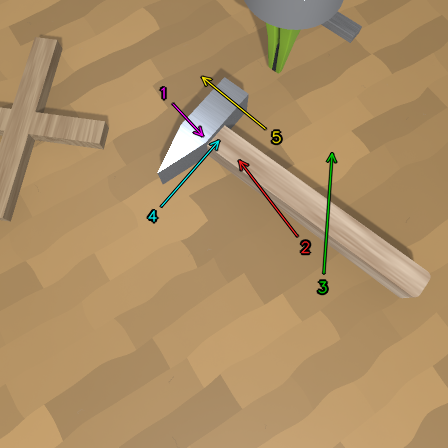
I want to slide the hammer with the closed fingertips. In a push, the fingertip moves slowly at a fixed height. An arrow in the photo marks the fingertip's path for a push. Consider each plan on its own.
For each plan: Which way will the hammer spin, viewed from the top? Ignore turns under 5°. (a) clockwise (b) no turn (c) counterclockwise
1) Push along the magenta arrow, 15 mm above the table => c
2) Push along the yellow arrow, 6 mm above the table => c
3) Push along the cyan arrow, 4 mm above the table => b
